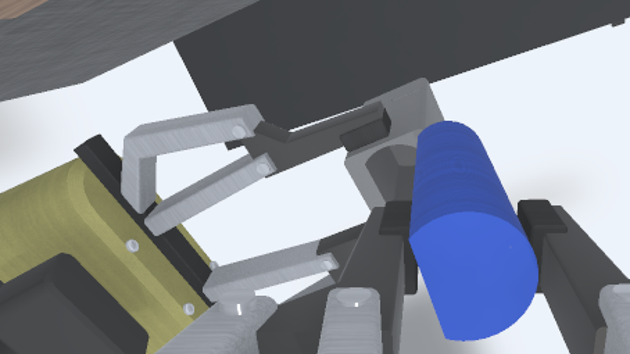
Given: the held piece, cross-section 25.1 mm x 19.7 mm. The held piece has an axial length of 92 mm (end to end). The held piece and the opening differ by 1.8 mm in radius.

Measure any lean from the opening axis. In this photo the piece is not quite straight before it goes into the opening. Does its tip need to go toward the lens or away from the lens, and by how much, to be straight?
Toward the lens, 11°
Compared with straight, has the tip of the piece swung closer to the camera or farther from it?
farther
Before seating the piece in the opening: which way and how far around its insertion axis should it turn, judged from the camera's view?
counterclockwise 5°
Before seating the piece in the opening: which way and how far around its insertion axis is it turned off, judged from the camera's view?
clockwise 5°
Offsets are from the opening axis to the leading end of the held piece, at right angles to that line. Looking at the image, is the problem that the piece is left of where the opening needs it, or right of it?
It's right of it.
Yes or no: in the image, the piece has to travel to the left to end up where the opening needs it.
Yes
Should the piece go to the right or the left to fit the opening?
It should go to the left.
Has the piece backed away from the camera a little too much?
No
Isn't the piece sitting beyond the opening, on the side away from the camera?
No
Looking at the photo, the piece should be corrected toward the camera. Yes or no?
No
